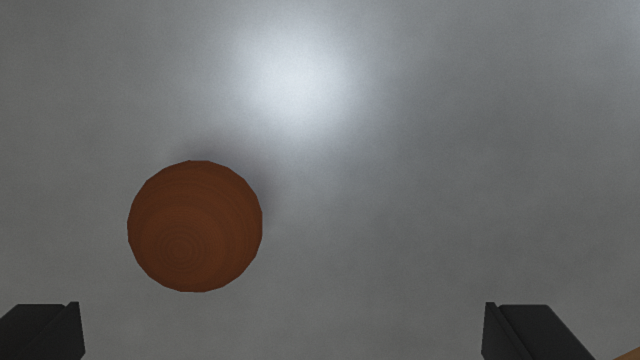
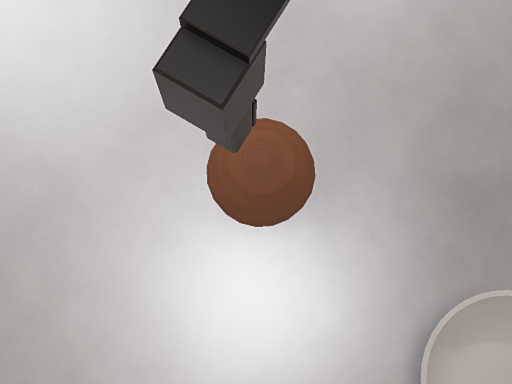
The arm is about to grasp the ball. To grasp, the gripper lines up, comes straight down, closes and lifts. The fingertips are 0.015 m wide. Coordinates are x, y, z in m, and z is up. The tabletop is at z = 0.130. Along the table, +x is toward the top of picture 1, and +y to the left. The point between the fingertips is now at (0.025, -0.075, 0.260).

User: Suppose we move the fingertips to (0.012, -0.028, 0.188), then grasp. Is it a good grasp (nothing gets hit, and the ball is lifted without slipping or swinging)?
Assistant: No.
